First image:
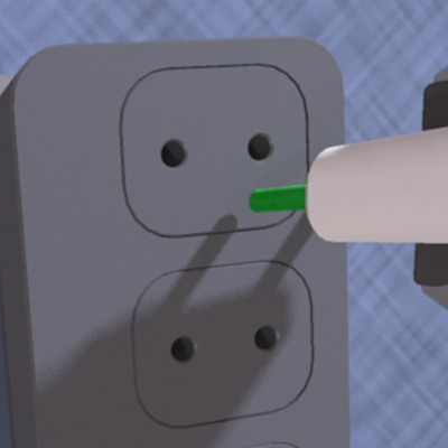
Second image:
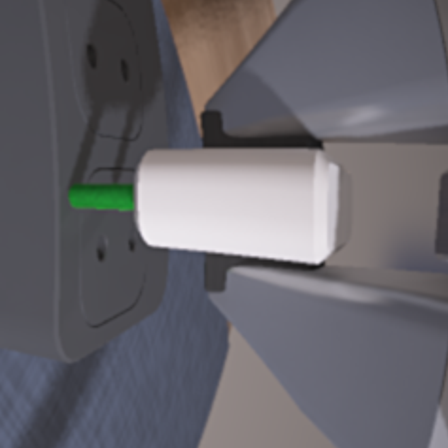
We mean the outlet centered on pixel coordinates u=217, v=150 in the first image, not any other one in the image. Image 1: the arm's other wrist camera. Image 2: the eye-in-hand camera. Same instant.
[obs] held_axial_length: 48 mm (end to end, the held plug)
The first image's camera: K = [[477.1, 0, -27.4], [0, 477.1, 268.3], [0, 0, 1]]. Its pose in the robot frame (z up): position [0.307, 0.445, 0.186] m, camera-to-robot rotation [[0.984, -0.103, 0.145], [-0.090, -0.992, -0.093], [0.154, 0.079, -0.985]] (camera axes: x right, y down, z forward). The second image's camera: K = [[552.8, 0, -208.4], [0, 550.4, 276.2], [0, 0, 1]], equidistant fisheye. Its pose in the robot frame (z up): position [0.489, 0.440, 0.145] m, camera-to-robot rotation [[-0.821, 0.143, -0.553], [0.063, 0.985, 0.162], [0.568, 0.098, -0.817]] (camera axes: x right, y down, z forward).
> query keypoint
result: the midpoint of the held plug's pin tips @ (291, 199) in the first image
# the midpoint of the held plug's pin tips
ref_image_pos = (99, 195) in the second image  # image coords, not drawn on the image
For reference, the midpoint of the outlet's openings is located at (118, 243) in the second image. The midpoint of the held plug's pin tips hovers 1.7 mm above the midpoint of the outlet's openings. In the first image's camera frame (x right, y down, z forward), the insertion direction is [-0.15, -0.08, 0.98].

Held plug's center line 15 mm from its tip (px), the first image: (372, 193)
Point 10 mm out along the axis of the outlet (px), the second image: (160, 247)
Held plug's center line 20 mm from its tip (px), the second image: (191, 198)
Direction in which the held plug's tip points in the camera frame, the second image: [-0.45, -0.11, 0.89]
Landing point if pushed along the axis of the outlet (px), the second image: (92, 195)
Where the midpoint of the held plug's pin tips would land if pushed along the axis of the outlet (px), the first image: (285, 199)
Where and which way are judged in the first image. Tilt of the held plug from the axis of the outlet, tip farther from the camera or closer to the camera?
Closer
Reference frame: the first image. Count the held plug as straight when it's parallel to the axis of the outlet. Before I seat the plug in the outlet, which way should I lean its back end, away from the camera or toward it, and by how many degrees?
Toward the camera, by 7.9 degrees.
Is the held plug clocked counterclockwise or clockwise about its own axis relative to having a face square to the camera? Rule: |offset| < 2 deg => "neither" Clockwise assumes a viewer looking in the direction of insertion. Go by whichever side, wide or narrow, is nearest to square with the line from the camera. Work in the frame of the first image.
neither
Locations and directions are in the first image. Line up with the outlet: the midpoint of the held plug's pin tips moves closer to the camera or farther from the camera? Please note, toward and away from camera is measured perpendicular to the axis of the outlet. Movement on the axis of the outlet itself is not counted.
Closer
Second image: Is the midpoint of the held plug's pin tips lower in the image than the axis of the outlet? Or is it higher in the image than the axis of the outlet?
Higher
